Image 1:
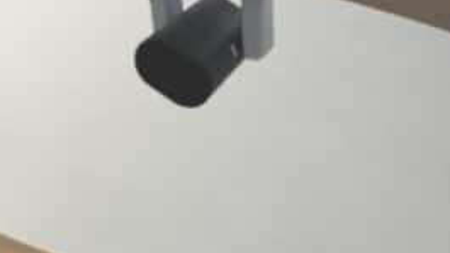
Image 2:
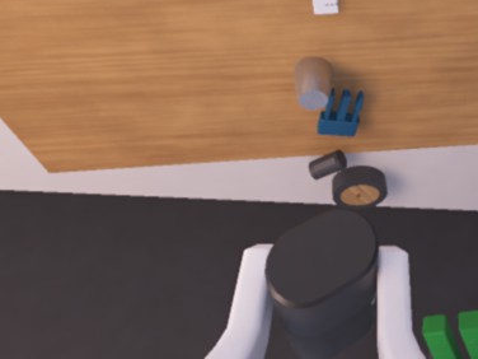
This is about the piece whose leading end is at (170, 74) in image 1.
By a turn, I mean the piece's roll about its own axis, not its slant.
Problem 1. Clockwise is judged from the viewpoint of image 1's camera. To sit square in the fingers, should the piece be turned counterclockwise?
Yes
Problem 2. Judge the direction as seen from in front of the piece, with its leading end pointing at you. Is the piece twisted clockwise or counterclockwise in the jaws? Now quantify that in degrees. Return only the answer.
31 degrees clockwise
